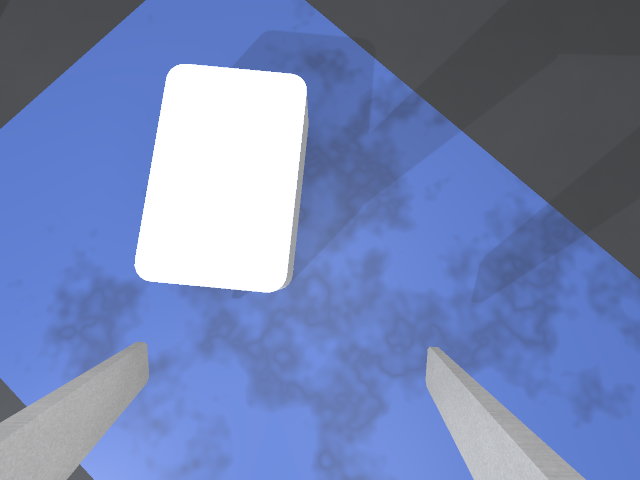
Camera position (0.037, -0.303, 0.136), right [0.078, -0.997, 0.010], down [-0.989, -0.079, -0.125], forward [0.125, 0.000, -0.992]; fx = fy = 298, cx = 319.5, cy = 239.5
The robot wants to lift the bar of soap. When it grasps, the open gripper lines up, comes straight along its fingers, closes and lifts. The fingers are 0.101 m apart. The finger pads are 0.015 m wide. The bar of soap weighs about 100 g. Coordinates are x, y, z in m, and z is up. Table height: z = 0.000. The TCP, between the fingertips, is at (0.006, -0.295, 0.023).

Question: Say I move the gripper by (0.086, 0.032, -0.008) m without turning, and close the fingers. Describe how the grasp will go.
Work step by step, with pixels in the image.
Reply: Open fingertips: (113, 137) and (351, 142)
Their height above the table: 0.015 m
Way in: clear.
The fingers overlap it by 0.013 m from their tips.
Width at the pads: 0.056 m
Once gripped, the pads press on it head-on.
Weight: about 100 g
Center of mass: (233, 183)
The pads can hold that.
Answer: It's held firmly, and lifts cleanly.
